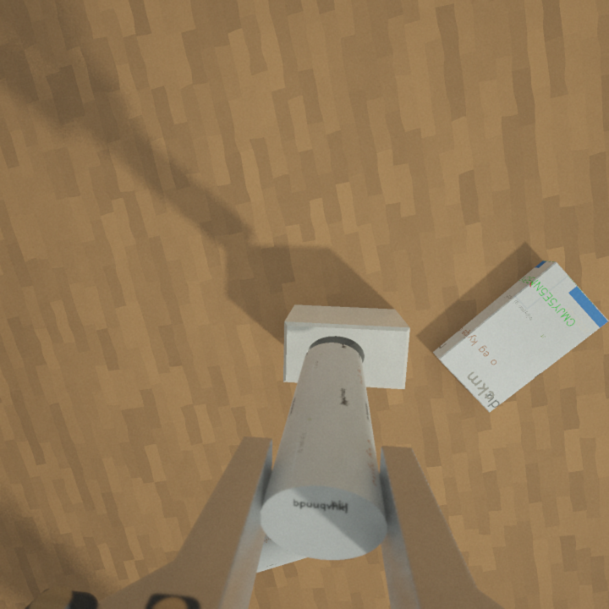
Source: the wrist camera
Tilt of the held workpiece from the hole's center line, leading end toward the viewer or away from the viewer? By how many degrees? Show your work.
If it were straight, the held workpiece would be seen about 19° from end-on
It's seen about 21° from end-on
Its tail end leans 21 - 19 = 2° away from the viewer, so its leading end points toward the viewer
Answer: 2 degrees toward
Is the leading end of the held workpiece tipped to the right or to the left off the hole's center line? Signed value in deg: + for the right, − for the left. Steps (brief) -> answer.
Leading end at [333, 361]
50 mm back along its center line: [329, 414]
If it were straight, that would be at [331, 411]
The difference has a component of 2.0 px to the left
At about 3.0 px/mm, that's 2.0 / 3.0 = 0.7 mm
Its tail end leans asin(0.7 / 50) = 1° that way, so its leading end points to the right
Answer: +1
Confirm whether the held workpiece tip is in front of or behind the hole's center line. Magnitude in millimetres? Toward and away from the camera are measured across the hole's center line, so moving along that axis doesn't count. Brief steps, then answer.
Leading end at [333, 361], hole at [335, 355]
Gap along the axis ≈ 21.4 mm
Pushed straight in, it lands at [333, 347]
Its miss has a component of 7.9 px toward the viewer
Scale that way ≈ 1.82 px/mm
Offset = 7.9 / 1.82 = 4.3 mm
Answer: 4.3 mm in front
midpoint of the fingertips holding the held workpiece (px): [324, 478]
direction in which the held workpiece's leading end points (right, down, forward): [0.10, -0.20, 0.97]
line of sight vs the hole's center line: 18 degrees
